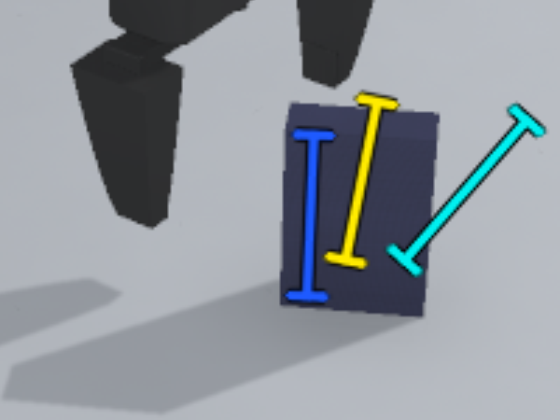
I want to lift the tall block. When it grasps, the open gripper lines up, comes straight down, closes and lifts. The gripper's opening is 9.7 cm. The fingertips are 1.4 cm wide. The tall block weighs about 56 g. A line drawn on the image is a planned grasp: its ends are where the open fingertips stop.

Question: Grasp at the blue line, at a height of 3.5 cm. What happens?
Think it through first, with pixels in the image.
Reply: Open fingertips: (307, 296) and (313, 135)
Way in: clear.
The fingers overlap it by 3.8 cm from their tips.
Width at the pads: 1.7 cm
Once gripped, the pads press on it head-on.
Weight: about 56 g
Center of mass: (357, 211), 1.6 cm horizontally from the middle of where it's gripped
The pads can hold that.
Answer: It's held firmly, and lifts cleanly.
